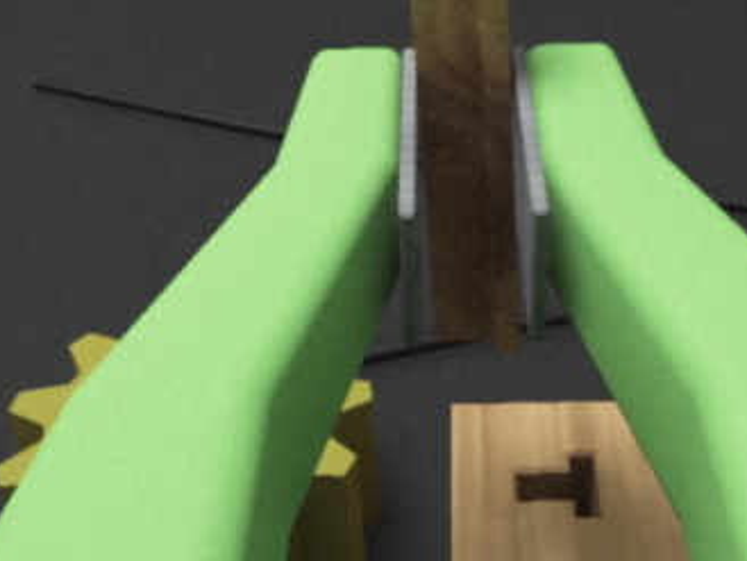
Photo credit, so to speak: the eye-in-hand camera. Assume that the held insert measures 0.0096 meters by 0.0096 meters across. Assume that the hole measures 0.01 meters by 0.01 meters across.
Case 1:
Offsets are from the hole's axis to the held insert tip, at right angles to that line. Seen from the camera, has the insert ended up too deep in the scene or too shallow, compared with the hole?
Too deep
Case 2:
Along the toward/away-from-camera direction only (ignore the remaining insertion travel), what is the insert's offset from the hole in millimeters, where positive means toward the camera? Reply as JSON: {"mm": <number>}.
{"mm": -3}
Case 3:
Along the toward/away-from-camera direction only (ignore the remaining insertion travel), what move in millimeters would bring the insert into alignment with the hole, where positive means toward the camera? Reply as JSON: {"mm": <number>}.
{"mm": 3}
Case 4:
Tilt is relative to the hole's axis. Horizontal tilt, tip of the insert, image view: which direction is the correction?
Left
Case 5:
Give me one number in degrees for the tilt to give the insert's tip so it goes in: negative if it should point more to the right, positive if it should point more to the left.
+2°
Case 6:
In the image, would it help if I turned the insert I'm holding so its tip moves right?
No
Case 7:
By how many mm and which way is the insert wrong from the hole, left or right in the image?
10 mm left
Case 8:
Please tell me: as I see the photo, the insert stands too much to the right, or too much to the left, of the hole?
Too much to the left
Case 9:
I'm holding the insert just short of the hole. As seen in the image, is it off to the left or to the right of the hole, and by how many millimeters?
To the left, 10 mm
